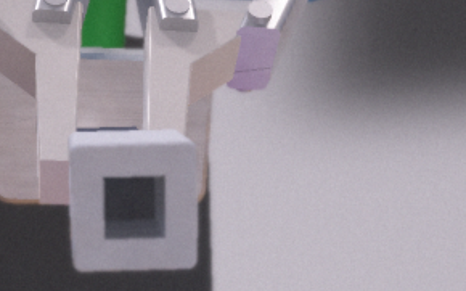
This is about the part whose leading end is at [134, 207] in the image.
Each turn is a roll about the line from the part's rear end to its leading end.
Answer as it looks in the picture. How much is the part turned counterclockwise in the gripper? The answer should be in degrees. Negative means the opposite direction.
5
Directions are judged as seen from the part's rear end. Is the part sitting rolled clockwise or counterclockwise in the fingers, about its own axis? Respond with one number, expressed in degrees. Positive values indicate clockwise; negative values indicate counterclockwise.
5
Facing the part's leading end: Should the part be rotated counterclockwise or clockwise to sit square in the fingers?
Clockwise
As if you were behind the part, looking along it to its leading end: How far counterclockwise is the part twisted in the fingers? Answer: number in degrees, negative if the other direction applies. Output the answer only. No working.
-5
